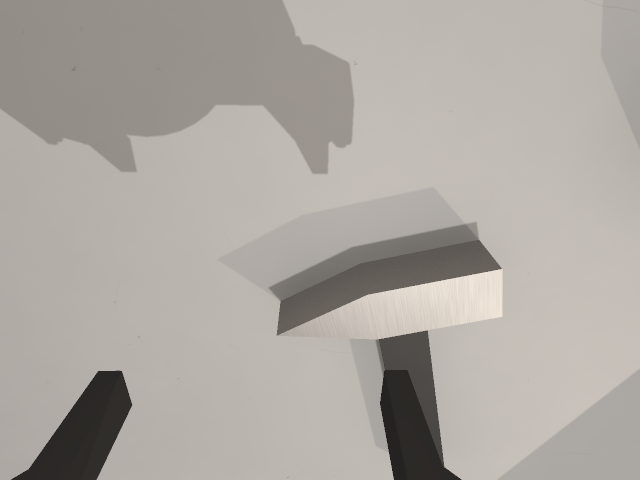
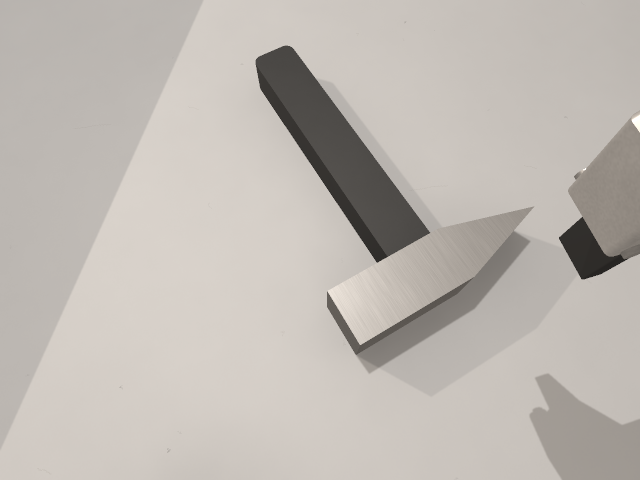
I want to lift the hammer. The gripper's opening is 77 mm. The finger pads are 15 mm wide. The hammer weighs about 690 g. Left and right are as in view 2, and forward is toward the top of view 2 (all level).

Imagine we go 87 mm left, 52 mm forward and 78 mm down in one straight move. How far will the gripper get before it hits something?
All the way
